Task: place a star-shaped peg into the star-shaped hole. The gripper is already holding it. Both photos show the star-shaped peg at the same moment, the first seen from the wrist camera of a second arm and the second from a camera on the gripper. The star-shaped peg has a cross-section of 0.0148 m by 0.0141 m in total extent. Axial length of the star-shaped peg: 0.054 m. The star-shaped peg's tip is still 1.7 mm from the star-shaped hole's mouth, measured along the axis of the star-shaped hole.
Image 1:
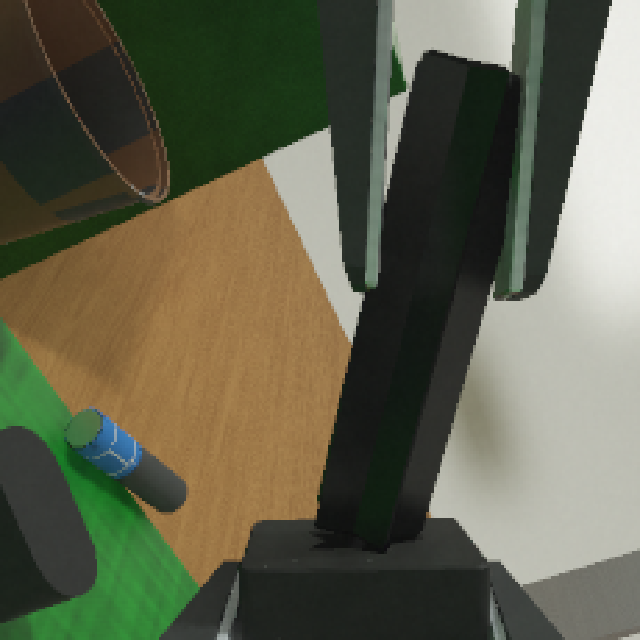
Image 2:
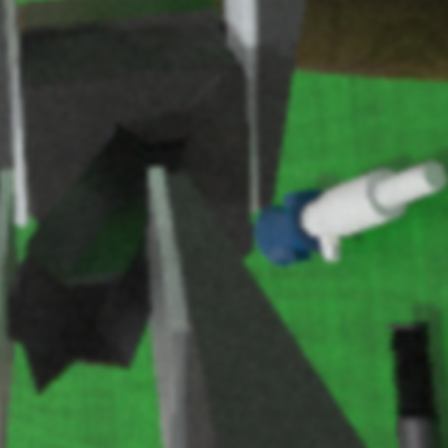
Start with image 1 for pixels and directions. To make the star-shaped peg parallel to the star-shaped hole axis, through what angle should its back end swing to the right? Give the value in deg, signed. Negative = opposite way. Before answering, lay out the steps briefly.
Tip at (361, 527)
50 mm back along its center line: (468, 106)
If it were straight, that would be at (358, 104)
The difference has a component of 105.7 px to the right
At about 8.96 px/mm, that's 105.7 / 8.96 = 11.8 mm
Its back end leans asin(11.8 / 50) = 14° that way, so its tip points to the left
Answer: -14
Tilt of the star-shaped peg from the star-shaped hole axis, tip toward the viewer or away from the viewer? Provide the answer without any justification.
Away
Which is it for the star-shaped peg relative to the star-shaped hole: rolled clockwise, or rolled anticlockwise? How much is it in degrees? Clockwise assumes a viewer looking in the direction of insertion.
Clockwise, 1 deg
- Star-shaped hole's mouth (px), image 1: (360, 540)
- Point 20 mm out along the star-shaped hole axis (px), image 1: (358, 383)
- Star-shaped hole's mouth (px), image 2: (141, 176)
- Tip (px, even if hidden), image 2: (140, 181)
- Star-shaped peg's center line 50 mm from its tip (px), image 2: (65, 308)
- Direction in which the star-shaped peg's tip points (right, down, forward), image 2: [0.19, -0.23, 0.95]
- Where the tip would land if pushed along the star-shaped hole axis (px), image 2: (139, 177)
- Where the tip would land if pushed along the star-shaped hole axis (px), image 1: (362, 539)
